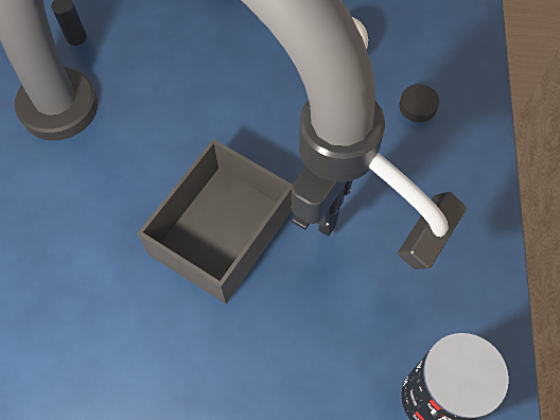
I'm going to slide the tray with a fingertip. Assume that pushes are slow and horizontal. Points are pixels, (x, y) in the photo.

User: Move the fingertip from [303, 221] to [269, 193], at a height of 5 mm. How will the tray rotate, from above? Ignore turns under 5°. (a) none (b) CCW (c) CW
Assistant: b
